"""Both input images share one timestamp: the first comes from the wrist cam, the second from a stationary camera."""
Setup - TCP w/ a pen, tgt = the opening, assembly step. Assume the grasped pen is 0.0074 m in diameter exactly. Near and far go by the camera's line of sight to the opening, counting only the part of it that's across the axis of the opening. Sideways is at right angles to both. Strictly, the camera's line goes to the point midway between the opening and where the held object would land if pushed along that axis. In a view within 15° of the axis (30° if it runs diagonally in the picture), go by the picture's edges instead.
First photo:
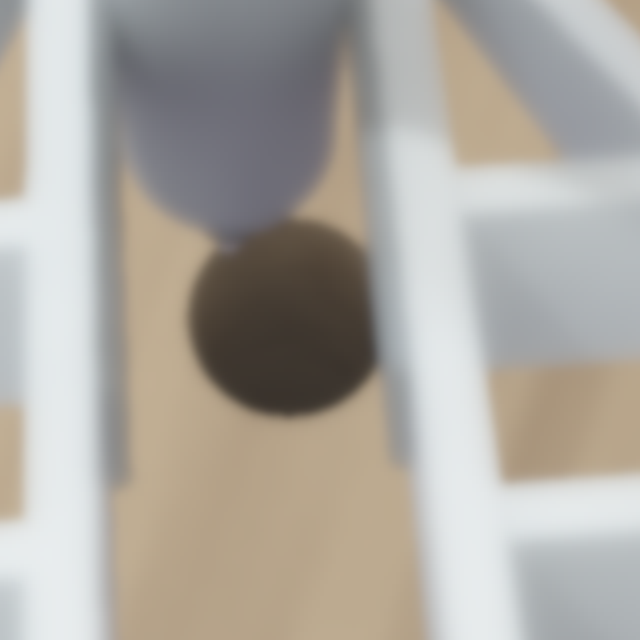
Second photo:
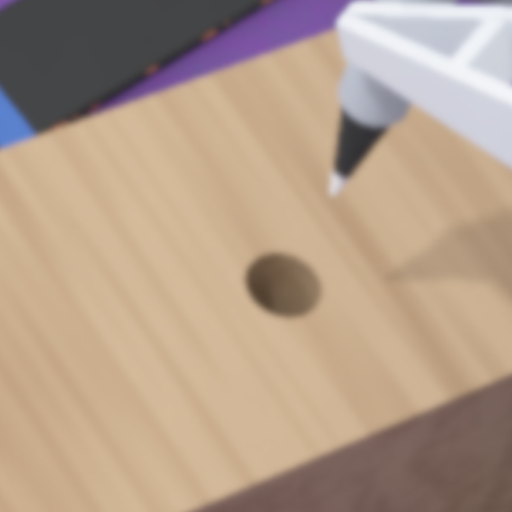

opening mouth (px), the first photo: [289, 316]
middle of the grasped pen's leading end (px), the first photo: [228, 241]
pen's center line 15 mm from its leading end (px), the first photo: [228, 127]
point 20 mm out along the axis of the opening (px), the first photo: [285, 192]
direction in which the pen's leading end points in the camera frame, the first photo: [-0.03, 0.38, 0.93]
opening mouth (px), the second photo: [283, 285]
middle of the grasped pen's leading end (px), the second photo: [333, 193]
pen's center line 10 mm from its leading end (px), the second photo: [360, 129]
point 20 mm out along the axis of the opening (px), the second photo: [331, 171]
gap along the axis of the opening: 20 mm
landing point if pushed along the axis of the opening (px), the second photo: [285, 306]
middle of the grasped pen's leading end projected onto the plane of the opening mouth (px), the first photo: [238, 361]
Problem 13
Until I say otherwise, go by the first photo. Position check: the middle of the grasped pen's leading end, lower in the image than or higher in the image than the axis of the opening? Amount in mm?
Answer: lower, 2 mm
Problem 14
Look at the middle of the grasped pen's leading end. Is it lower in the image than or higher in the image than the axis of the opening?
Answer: lower
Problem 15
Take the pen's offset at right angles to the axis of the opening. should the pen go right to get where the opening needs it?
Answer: yes
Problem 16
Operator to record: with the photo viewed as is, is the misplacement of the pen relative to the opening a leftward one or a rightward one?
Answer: Leftward
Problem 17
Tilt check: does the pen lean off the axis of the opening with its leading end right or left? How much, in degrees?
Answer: left, 1 degree
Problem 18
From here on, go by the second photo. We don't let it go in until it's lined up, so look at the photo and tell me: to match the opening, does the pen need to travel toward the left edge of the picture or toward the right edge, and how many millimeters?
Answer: Toward the left edge, 1 mm
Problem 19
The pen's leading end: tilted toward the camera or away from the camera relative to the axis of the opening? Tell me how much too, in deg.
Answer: toward, 1 degree
